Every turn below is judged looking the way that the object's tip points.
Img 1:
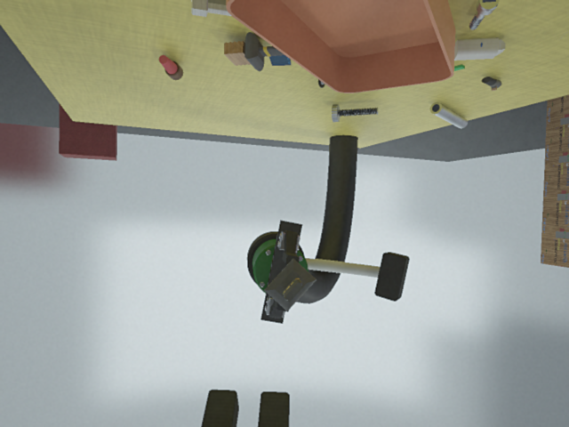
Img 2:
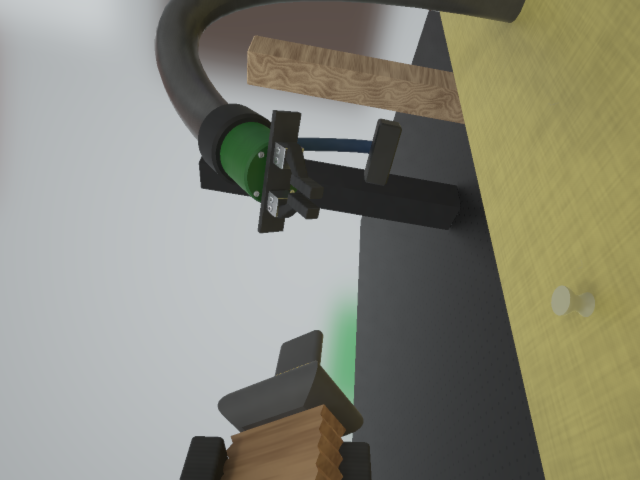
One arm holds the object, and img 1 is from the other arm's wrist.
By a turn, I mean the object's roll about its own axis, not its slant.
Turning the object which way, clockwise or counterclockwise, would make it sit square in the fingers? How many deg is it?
32 degrees clockwise
